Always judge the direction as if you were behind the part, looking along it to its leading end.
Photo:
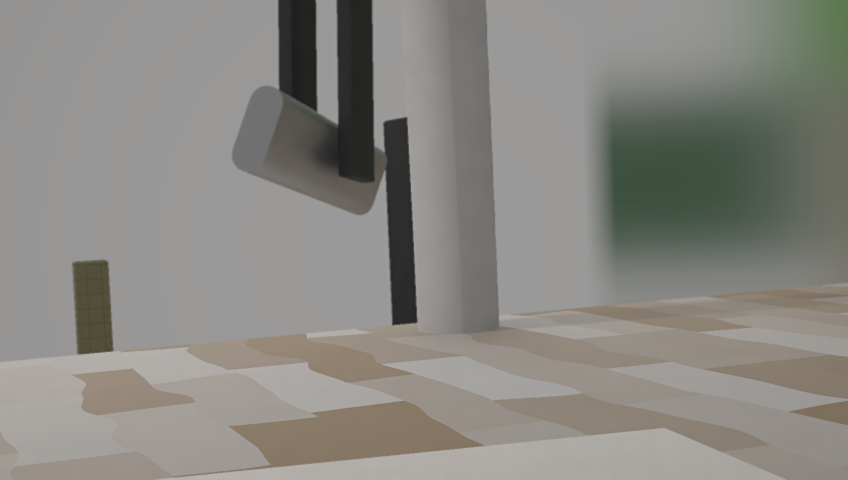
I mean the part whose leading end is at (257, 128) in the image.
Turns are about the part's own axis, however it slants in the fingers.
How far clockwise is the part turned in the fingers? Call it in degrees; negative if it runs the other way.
-19
